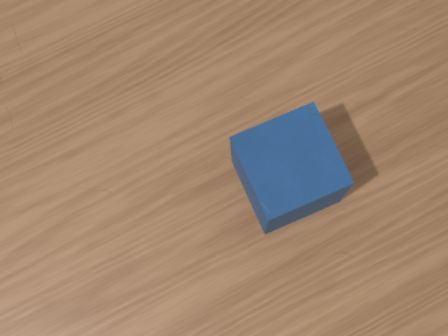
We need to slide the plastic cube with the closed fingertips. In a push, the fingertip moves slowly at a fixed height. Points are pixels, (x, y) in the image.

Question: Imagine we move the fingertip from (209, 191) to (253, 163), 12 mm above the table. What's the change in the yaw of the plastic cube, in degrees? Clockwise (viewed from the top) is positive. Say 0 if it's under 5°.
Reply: 15
